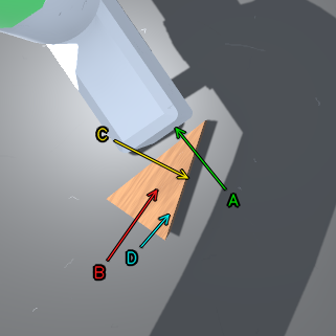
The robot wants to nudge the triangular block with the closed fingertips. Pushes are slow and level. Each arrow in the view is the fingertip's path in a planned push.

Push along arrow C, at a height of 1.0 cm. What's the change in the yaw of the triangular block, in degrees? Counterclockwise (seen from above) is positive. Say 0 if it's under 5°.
-29
